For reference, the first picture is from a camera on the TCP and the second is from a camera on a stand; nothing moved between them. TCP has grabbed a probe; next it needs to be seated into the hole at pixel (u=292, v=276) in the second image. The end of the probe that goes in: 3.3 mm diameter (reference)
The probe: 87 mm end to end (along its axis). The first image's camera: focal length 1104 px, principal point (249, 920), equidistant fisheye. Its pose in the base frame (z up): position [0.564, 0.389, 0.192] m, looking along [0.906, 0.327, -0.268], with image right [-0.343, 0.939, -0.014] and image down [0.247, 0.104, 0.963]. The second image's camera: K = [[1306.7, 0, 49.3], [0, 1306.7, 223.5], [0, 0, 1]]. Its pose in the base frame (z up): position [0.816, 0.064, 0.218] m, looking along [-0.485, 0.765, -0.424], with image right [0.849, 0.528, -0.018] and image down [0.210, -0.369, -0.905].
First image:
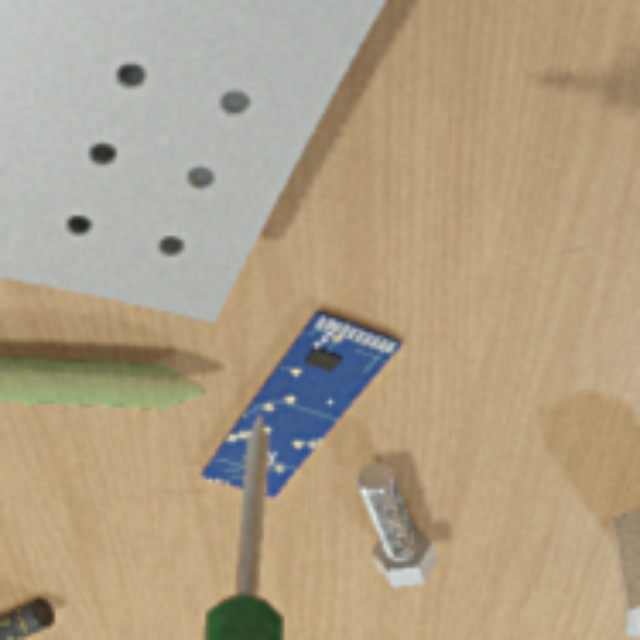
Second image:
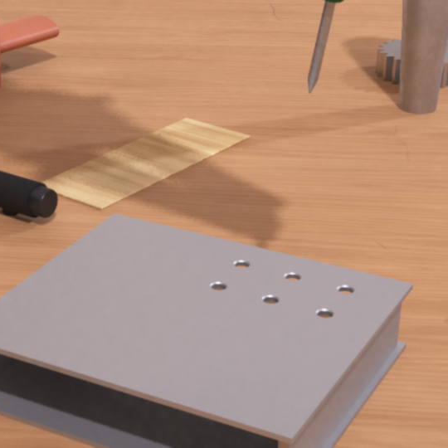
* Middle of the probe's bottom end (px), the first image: (260, 415)
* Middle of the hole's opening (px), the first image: (200, 178)
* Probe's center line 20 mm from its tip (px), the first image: (251, 533)
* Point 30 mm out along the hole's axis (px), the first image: (193, 283)
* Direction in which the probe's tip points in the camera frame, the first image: [0.06, -0.99, 0.13]
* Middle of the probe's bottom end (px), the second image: (309, 93)
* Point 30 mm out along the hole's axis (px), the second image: (298, 191)
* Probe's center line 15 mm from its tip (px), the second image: (319, 48)
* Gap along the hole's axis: 58 mm
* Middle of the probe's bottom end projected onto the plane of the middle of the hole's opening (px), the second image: (297, 261)
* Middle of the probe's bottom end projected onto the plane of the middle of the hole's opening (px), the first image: (262, 183)
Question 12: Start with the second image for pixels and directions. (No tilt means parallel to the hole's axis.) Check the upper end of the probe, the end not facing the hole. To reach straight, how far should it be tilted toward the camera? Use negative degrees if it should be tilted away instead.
-3.0°
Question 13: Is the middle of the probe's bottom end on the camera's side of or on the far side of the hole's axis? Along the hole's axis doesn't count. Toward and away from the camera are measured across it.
Far side
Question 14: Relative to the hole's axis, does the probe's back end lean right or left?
Right
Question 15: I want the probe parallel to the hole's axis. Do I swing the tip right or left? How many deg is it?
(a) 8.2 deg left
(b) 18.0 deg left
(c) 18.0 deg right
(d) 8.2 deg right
d
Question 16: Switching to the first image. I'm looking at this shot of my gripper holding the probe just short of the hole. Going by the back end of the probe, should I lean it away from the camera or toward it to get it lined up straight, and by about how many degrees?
Toward the camera, 8.3°
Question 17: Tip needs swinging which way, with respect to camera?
Away from the camera.
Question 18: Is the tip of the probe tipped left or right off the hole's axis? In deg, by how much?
2.5 deg right
